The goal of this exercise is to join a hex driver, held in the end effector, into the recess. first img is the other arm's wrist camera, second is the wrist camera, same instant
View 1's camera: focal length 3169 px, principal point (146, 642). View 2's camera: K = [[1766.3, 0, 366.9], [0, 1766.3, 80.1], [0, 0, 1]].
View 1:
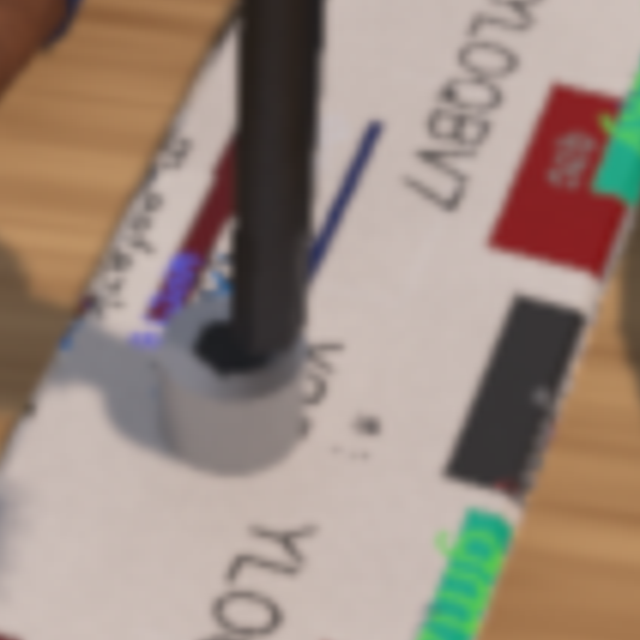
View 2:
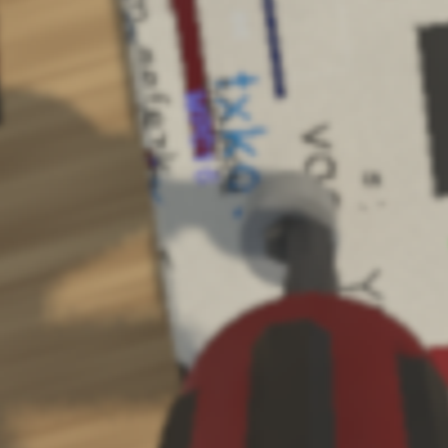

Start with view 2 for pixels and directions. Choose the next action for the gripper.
Twist the hex driver 5 deg anticlockwise, as seen from its rear end. Shift the hex driver 1.9 mm to the left and 0.7 mm further from the camera. Then slide it straight in.
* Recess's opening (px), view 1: (233, 346)
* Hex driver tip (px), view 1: (267, 331)
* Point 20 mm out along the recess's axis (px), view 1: (241, 98)
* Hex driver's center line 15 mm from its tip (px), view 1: (275, 147)
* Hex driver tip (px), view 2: (311, 240)
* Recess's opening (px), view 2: (289, 241)
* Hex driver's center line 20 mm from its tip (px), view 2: (312, 328)
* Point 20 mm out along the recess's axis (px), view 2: (288, 328)
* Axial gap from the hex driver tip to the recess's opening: 1.6 mm
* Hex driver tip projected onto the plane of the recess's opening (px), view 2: (311, 234)
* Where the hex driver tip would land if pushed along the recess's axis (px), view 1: (266, 350)
